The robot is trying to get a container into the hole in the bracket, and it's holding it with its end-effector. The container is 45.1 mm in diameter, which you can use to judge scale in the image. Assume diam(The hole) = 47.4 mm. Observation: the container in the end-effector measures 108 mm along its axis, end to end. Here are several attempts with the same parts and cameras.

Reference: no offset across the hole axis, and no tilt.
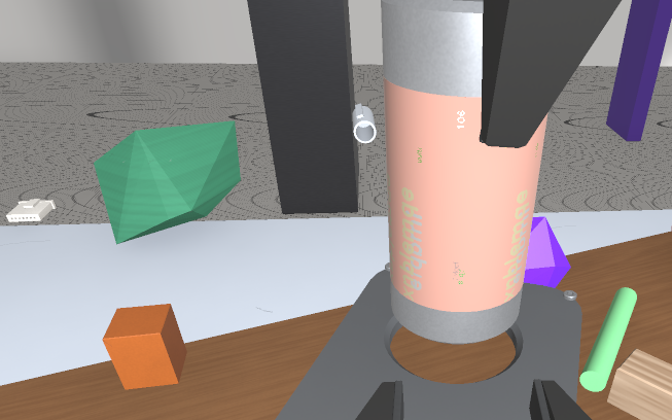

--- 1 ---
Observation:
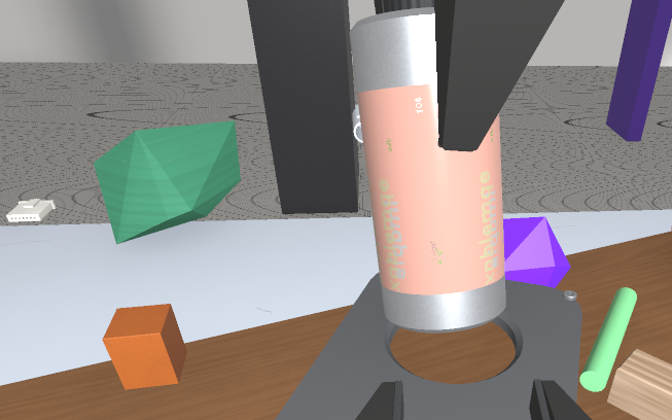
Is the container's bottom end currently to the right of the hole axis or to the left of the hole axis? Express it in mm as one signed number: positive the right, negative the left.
-3.4

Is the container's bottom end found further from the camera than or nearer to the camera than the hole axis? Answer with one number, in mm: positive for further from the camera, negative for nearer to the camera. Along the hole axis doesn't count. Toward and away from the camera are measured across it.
6.5

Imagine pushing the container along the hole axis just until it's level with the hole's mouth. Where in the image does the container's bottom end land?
(444, 324)

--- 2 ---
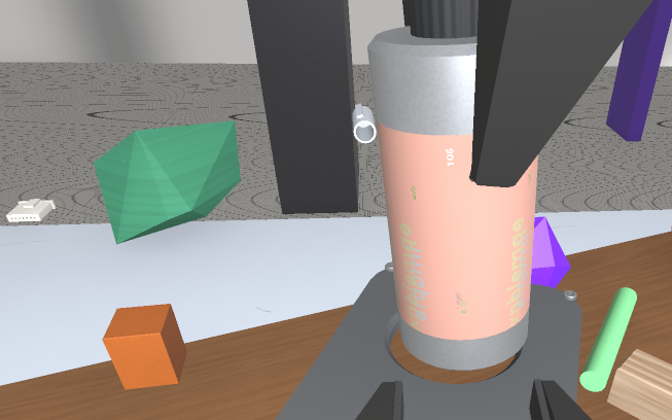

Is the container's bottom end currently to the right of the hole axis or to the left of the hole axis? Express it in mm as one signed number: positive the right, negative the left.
3.8

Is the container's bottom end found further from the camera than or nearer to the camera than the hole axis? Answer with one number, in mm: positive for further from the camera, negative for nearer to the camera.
-3.7

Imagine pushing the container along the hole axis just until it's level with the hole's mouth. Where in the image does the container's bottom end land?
(463, 342)

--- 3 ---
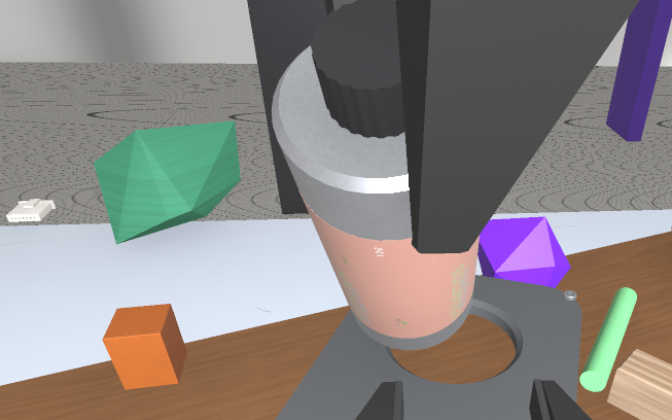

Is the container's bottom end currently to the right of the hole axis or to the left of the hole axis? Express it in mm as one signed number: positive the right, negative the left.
-15.8

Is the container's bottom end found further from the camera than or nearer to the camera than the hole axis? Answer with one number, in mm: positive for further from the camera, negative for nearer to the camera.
8.5

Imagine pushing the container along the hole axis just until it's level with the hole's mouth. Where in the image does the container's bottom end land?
(411, 320)

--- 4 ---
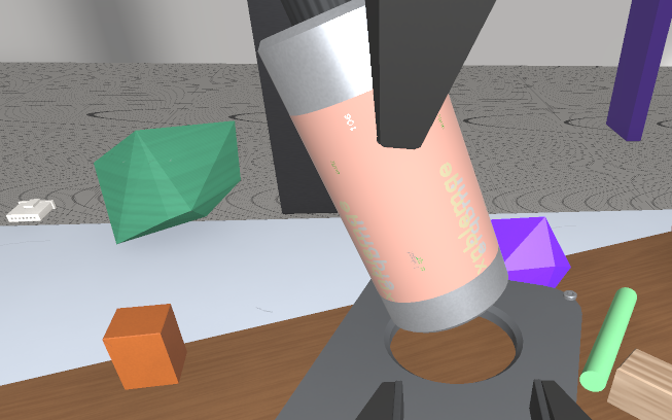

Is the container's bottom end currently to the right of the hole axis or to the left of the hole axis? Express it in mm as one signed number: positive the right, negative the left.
-2.0

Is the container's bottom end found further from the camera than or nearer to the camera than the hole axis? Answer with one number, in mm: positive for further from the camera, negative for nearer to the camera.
5.6

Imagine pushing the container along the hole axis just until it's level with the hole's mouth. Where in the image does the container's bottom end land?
(448, 326)

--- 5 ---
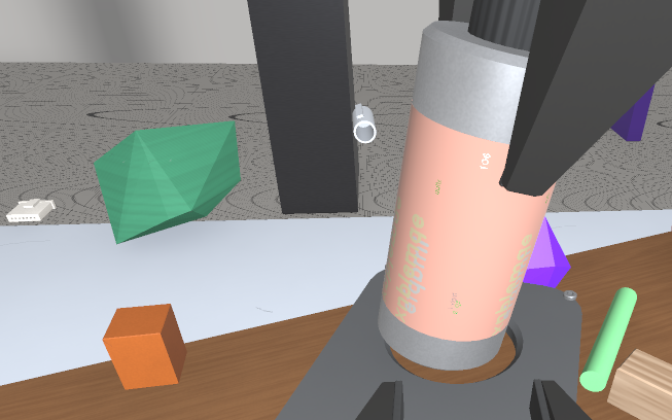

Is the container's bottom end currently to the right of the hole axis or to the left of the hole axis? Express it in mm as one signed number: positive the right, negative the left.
-5.3

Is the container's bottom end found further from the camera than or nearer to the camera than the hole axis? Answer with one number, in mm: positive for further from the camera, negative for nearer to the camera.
-2.9

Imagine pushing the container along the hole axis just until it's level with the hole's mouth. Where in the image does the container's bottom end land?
(438, 339)
